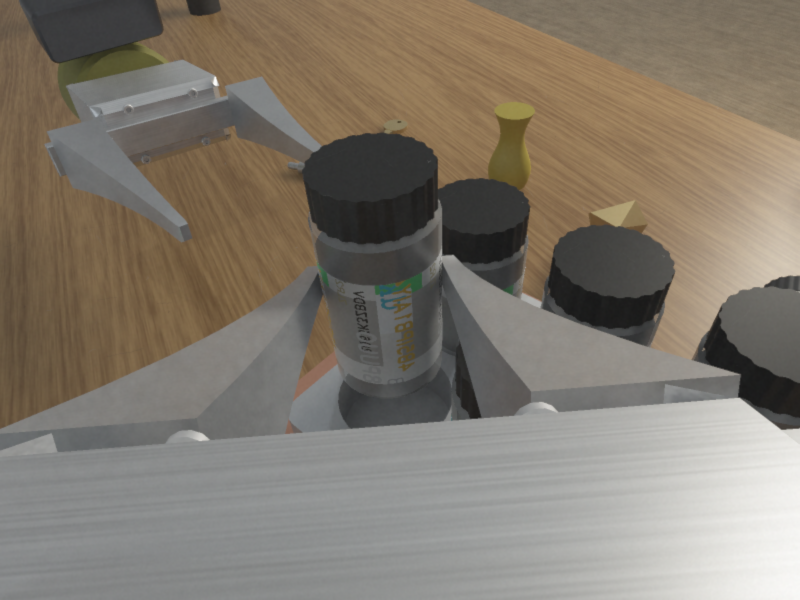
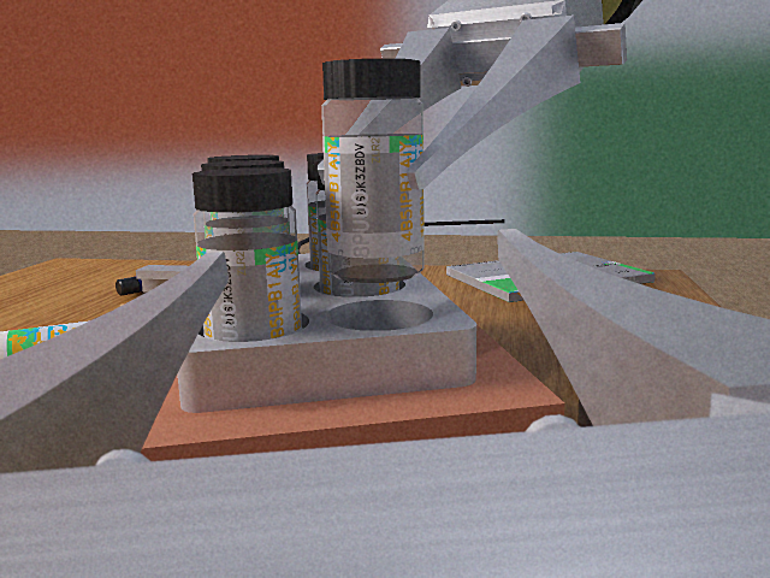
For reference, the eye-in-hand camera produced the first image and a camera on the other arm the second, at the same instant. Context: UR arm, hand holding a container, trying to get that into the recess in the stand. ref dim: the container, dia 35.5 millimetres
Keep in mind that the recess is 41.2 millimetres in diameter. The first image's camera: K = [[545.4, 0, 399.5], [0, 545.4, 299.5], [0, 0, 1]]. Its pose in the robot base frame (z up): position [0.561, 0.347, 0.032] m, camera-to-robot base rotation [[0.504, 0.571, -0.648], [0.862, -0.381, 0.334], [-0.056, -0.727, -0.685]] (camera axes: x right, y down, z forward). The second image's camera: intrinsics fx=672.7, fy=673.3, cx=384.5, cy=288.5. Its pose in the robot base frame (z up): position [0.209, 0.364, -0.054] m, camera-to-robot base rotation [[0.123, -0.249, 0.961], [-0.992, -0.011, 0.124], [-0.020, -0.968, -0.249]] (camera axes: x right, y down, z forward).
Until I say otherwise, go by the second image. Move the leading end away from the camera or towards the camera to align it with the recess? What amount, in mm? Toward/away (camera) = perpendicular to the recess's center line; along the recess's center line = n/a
2.2 mm away

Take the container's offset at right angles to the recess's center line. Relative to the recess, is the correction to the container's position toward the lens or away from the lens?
Away from the lens

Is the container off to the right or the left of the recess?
It's off to the left.

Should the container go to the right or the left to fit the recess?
It should go to the right.
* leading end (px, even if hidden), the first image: [389, 359]
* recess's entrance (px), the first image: [395, 394]
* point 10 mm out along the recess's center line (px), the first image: [393, 376]
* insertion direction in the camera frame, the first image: [0.06, 0.73, 0.68]
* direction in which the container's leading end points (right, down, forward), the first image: [0.05, 0.73, 0.69]
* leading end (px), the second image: [376, 273]
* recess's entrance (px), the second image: [379, 314]
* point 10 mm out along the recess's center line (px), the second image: [378, 288]
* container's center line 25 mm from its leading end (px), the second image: [374, 205]
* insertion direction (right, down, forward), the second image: [0.02, 0.97, 0.25]
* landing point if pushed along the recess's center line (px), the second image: [377, 315]
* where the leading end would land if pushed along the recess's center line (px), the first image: [393, 389]

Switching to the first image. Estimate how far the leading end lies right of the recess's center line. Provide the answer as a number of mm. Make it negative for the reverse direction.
-0.6
